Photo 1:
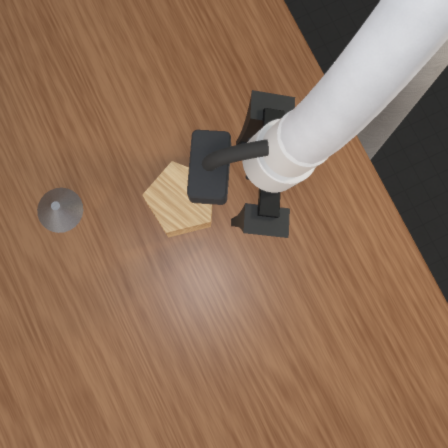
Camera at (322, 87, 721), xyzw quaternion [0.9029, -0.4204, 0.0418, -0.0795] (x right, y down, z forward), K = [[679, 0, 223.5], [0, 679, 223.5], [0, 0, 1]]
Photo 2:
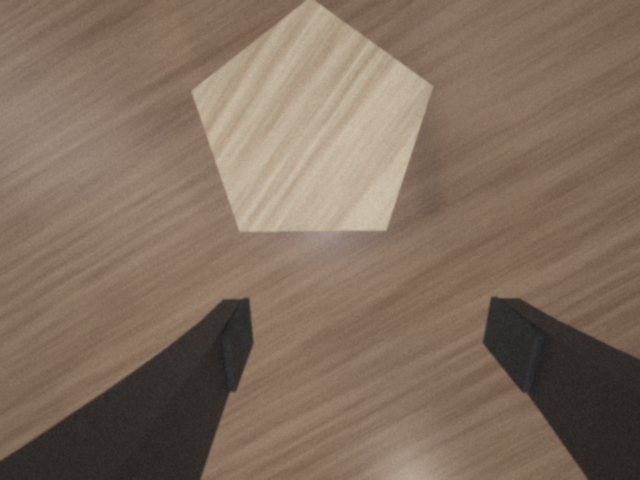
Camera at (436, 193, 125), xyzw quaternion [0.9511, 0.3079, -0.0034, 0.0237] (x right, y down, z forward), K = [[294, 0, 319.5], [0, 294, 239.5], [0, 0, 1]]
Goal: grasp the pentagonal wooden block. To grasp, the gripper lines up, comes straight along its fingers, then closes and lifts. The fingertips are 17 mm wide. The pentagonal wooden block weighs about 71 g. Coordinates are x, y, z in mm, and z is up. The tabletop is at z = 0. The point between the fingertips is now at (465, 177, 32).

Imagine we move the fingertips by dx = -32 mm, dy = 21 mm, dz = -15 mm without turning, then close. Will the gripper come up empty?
No

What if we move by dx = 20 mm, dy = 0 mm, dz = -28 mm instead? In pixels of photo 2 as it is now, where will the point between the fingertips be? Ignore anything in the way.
(397, 327)

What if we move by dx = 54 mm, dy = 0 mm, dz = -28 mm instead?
(462, 374)
